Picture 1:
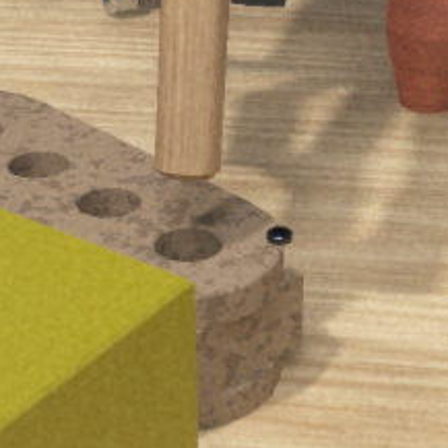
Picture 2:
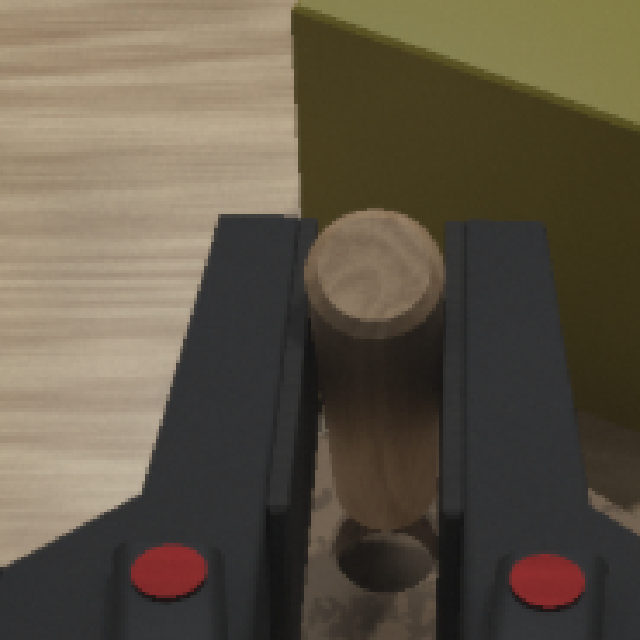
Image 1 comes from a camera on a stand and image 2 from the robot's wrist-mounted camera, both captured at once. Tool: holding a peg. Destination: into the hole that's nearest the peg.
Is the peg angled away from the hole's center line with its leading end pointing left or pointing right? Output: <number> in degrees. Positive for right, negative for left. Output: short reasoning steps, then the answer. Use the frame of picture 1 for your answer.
Leading end at (187, 175)
20 mm back along its center line: (193, 41)
If it were straight, that would be at (184, 51)
The difference has a component of 9.7 px right
At about 6.91 px/mm, that's 9.7 / 6.91 = 1.4 mm
Its rear end leans asin(1.4 / 20) = 4° that way, so its leading end points left
Final answer: -4
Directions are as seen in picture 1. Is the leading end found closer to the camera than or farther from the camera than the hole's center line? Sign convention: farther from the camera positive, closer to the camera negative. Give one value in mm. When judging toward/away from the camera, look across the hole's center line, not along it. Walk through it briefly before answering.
Picture 1: leading end at (187, 175), hole at (188, 242)
Picture 2: leading end at (386, 482), hole at (386, 545)
Let g be the gap along the axis, d the offset away from picture 1's camera, and s the offset to the right in picture 1
s ≈ 0.0 mm
In picture 1 it looks 10.2 mm out along the axis: 0.86 g + 0.52 d = 10.2
In picture 2 it looks 6.0 mm out along the axis: 0.52 g - 0.84 d - 0.16 s = 6.0
Solving: g = 11.8 mm, d = 0.1 mm
Final answer: 0.1
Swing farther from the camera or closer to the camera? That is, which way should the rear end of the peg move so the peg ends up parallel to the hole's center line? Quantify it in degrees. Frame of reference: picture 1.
Closer, 17°
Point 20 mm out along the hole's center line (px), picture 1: (185, 126)
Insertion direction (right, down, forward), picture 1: [0.02, 0.84, 0.54]
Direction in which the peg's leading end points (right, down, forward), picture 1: [-0.05, 0.96, 0.27]
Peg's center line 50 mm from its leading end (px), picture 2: (375, 292)
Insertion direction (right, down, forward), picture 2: [-0.02, 0.64, 0.77]
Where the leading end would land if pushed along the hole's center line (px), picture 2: (386, 546)
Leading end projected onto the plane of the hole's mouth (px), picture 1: (188, 241)
